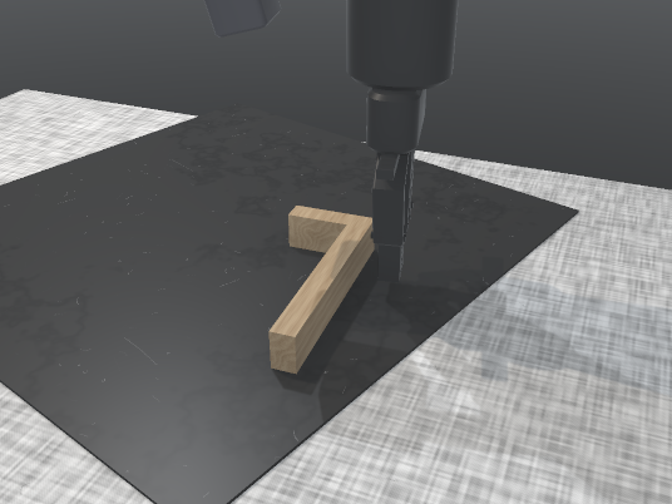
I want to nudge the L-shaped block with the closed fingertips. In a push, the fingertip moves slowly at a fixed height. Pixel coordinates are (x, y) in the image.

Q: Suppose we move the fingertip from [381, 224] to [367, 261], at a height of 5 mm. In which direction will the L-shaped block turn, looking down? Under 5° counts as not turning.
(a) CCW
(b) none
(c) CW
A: c
